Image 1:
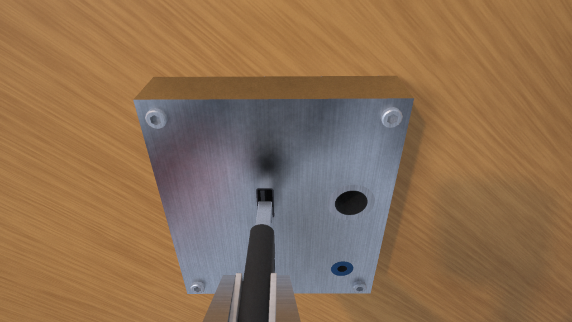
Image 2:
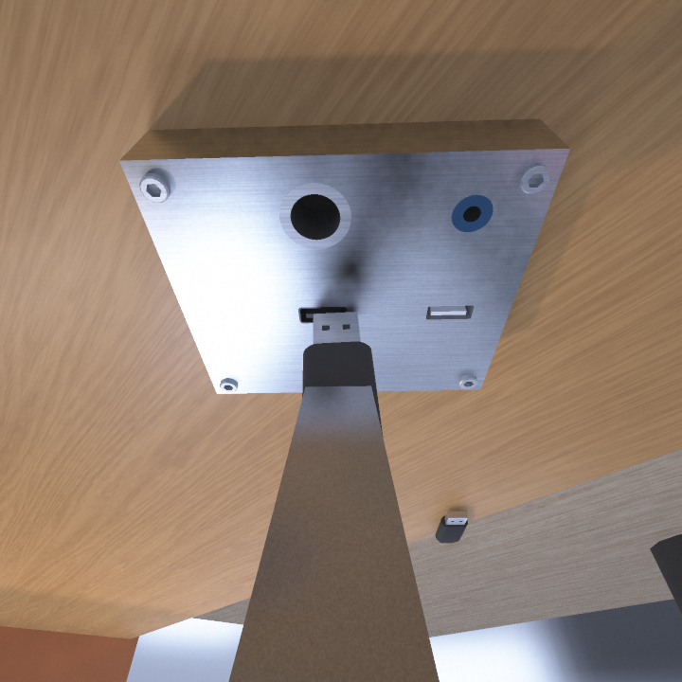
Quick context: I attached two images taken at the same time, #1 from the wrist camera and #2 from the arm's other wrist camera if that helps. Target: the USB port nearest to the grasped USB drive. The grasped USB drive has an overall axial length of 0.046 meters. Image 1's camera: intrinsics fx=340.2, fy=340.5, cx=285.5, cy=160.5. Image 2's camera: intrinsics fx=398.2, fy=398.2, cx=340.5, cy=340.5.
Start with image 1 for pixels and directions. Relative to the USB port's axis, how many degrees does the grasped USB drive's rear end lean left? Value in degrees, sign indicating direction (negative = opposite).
1
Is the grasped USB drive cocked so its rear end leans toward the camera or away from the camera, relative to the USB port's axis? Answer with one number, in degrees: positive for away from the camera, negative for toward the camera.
3
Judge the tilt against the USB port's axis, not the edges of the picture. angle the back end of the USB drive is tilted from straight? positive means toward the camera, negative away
-3°
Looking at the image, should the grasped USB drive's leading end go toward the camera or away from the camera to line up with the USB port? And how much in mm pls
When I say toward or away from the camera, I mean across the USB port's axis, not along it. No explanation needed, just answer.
toward, 3.4 mm
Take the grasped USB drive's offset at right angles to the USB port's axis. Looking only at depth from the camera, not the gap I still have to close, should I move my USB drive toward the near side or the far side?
Toward the near side.
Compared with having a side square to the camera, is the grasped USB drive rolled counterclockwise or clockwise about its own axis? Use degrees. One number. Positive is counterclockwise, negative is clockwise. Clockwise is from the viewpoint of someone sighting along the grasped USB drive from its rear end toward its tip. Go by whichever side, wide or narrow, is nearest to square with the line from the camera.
6
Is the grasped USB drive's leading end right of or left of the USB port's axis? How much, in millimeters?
right, 0.4 mm
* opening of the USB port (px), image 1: x=265, y=203
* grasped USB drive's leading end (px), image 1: x=265, y=213
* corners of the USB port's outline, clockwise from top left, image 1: x=257, y=189, x=272, y=189, x=273, y=216, x=259, y=216
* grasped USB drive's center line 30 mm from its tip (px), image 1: x=257, y=293
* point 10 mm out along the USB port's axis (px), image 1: x=263, y=224
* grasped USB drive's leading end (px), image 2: x=335, y=318
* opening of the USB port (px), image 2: x=323, y=315
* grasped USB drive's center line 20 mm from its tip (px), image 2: x=338, y=376
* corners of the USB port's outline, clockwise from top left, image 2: x=299, y=308, x=345, y=307, x=345, y=321, x=301, y=322
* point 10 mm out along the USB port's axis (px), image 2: x=321, y=341
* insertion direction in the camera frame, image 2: [0.00, -0.72, 0.69]
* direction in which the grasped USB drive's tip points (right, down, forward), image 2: [-0.05, -0.74, 0.67]
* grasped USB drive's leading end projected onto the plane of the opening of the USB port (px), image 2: x=335, y=314
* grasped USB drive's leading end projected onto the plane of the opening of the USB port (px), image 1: x=266, y=210
